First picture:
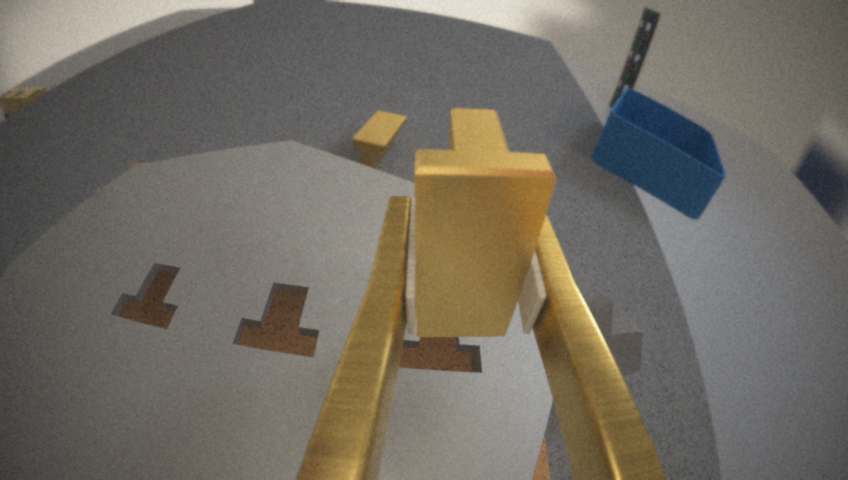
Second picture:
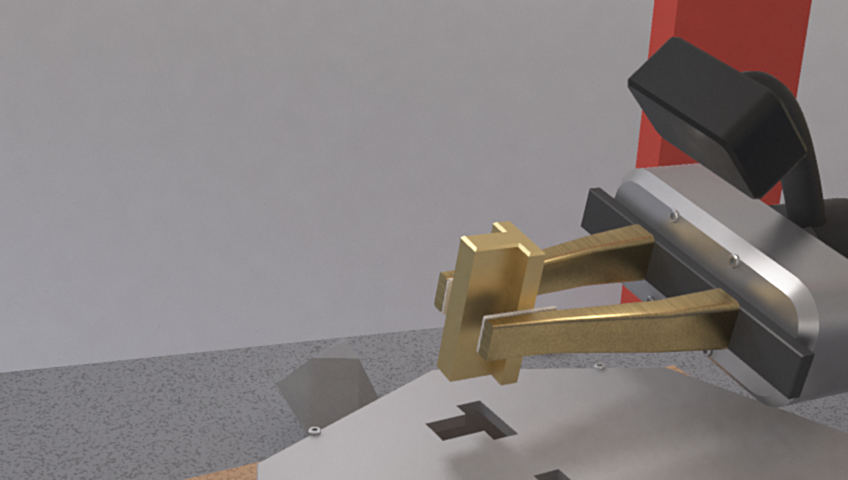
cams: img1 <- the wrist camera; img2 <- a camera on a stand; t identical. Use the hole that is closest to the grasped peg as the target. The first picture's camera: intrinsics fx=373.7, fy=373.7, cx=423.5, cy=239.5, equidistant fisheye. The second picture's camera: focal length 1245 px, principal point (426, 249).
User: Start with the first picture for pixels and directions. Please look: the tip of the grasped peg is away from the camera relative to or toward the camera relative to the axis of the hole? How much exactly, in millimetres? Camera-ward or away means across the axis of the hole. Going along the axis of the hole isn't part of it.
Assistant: Toward, 1.1 mm
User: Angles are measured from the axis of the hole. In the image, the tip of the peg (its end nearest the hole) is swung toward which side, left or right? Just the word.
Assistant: right
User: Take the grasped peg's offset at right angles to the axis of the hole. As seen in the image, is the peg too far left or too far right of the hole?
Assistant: Too far right
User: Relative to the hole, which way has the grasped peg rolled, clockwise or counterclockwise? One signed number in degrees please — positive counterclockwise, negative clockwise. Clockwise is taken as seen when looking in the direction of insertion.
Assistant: 0.0
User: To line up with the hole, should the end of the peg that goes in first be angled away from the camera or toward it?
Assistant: toward
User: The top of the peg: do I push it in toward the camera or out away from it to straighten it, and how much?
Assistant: Out away from the camera, 5.1 degrees
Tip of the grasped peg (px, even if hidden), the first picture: (459, 302)
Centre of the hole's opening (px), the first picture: (439, 334)
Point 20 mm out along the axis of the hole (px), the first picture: (452, 295)
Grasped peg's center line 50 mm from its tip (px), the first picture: (480, 139)
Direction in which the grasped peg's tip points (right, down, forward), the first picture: [-0.01, 0.70, 0.72]
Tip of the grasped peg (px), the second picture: (471, 371)
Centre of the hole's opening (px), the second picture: (466, 424)
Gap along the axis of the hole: 19.2 mm
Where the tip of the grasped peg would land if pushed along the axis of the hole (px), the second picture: (468, 420)
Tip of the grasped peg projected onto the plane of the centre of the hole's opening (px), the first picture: (445, 339)
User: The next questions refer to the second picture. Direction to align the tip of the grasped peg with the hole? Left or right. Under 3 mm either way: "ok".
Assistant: ok
